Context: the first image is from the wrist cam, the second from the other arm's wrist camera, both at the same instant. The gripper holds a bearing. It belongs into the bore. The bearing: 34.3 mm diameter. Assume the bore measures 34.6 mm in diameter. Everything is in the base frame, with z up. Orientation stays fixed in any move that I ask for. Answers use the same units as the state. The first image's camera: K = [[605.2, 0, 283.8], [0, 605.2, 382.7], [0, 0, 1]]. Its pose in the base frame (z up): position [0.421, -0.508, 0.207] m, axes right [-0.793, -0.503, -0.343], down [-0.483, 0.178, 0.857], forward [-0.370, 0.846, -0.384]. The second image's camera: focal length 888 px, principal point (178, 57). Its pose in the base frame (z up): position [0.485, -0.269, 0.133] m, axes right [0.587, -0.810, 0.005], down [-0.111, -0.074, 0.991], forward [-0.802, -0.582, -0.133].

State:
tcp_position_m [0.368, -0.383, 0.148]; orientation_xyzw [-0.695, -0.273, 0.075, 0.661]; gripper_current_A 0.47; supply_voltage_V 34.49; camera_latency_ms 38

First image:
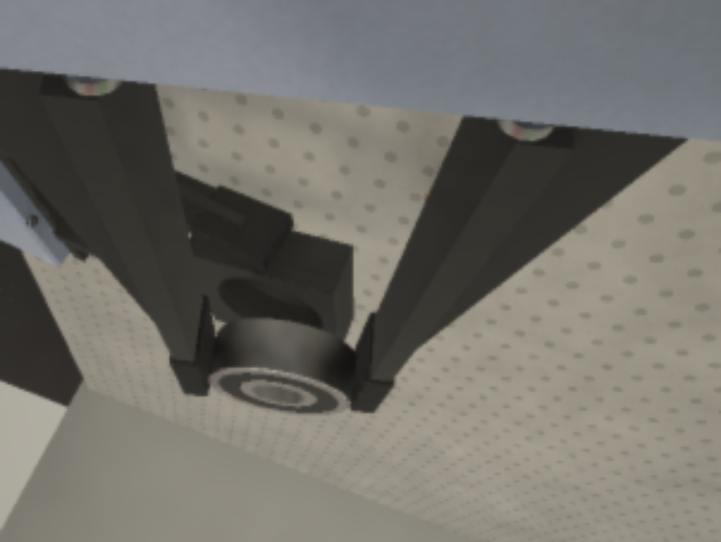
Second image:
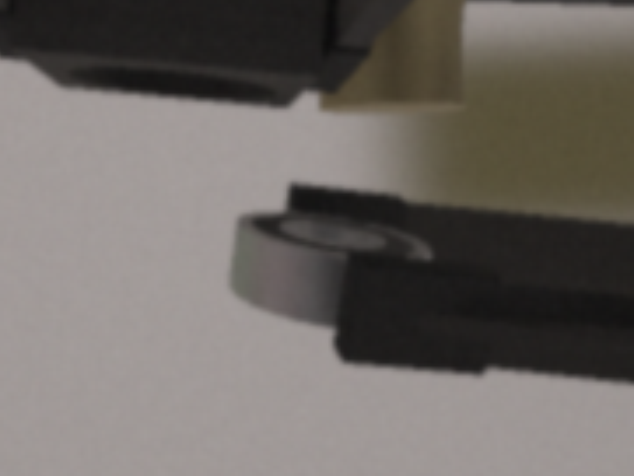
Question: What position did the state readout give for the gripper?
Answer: [0.368, -0.383, 0.148]
